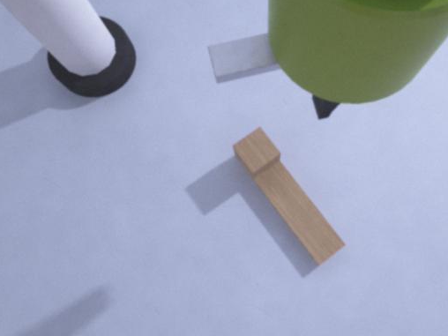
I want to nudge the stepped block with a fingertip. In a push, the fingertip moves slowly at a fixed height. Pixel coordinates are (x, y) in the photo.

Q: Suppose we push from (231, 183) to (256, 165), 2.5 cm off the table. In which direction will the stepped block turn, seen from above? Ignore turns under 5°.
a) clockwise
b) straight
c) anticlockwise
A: a
